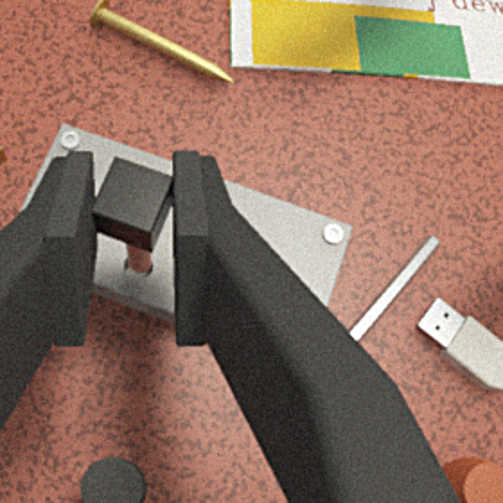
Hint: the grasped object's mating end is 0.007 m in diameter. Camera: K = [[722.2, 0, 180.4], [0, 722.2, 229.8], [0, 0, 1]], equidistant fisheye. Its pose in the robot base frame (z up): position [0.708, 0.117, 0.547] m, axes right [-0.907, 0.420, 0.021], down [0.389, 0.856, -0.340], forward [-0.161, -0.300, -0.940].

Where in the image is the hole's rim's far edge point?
[136, 251]
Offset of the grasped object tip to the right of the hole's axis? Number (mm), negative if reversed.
0.7
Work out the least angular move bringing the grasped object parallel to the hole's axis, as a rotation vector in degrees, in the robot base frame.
[0, 0, 0]
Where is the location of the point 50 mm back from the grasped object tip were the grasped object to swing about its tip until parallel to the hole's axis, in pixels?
[133, 195]
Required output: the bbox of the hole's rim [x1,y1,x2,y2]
[123, 251, 153, 280]
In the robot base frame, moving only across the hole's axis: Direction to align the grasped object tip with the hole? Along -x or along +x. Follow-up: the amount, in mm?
+x, 0.6 mm
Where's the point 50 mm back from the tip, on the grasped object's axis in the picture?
[132, 195]
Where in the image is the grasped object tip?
[140, 261]
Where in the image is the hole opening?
[138, 265]
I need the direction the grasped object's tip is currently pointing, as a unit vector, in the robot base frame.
[0.00, 0.00, -1.00]
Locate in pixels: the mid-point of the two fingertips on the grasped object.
[134, 200]
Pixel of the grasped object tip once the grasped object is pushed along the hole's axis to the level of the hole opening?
[140, 265]
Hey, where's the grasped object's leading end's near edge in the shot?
[141, 272]
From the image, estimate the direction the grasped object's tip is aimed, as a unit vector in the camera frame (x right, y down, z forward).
[-0.02, 0.34, 0.94]
